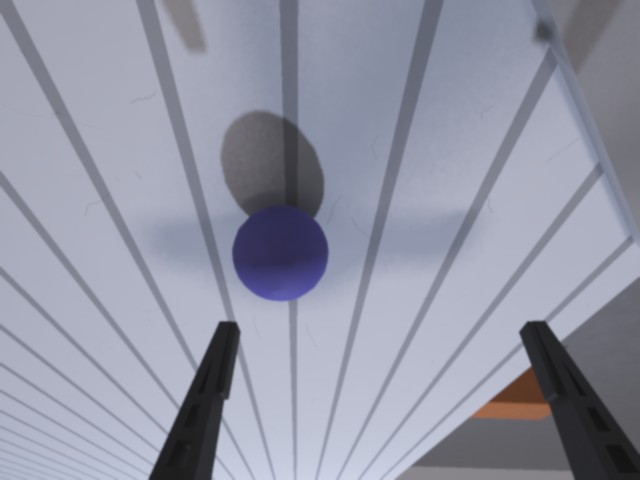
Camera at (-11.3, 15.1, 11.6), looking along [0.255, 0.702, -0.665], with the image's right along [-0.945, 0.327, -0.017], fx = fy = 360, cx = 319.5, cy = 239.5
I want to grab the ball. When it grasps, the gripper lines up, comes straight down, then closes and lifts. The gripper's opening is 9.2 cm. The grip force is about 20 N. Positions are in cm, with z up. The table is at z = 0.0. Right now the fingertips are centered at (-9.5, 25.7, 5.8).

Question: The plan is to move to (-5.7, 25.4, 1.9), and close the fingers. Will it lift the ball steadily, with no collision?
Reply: Yes
